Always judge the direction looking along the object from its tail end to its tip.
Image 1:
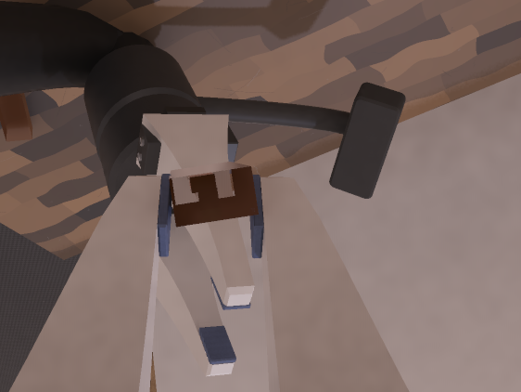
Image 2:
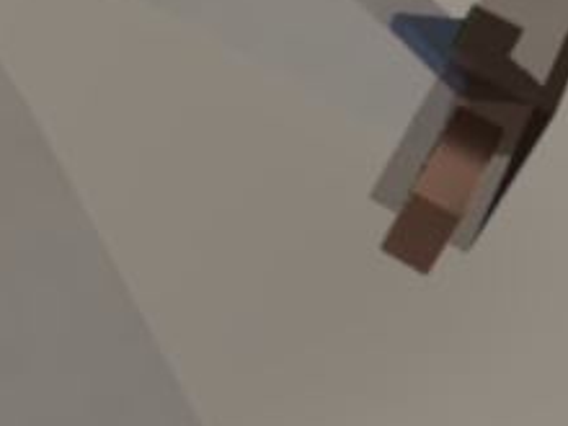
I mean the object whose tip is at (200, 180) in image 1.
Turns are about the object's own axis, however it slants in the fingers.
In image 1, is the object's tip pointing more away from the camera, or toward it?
away
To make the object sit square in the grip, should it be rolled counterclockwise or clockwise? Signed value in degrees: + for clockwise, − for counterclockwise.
9
